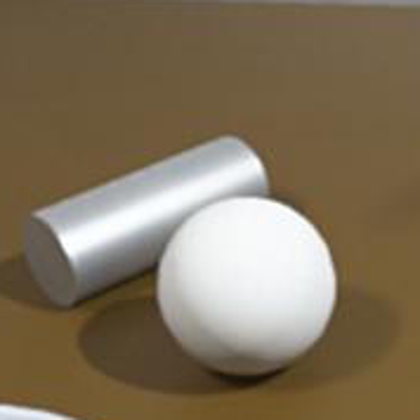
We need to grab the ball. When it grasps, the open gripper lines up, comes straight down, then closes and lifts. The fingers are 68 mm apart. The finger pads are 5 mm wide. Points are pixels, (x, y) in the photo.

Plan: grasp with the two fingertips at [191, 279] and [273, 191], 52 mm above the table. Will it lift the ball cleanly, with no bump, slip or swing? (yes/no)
no
